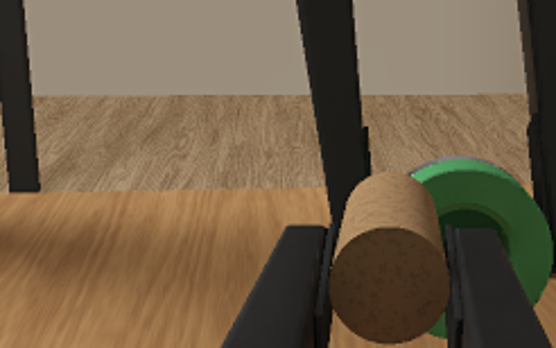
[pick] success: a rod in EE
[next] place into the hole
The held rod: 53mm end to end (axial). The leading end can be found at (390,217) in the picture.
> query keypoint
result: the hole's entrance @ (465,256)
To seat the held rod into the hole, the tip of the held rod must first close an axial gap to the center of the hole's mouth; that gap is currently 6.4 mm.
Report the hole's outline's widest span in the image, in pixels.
93
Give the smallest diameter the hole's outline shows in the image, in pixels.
90
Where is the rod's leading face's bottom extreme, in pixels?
(390,261)
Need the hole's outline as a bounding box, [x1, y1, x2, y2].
[419, 210, 511, 301]
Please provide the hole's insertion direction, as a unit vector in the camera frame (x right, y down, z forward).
[-0.02, -0.20, 0.98]
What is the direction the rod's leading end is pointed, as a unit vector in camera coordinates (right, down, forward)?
[-0.02, -0.23, 0.97]
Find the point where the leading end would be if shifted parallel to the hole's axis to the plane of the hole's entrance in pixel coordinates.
(390,211)
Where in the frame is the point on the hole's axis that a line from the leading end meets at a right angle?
(467,262)
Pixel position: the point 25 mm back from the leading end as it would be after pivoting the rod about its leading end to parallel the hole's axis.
(390,241)
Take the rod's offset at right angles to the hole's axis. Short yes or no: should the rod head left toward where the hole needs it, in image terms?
No
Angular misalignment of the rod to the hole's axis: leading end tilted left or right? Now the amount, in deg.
0°
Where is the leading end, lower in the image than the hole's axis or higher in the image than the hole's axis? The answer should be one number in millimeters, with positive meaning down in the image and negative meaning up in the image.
-9
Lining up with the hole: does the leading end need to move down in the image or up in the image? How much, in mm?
9 mm down
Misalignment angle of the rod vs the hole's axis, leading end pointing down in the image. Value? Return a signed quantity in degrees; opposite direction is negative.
-1
